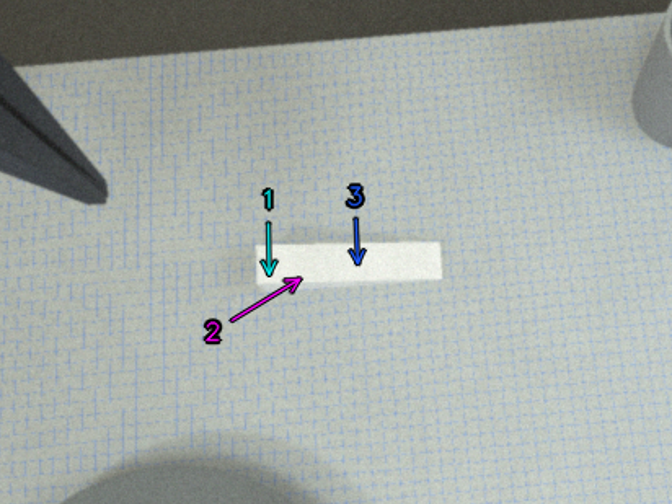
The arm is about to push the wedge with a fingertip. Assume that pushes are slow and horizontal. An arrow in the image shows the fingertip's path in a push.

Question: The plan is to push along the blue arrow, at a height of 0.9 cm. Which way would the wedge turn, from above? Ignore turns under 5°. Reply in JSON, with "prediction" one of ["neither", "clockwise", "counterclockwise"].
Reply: {"prediction": "clockwise"}
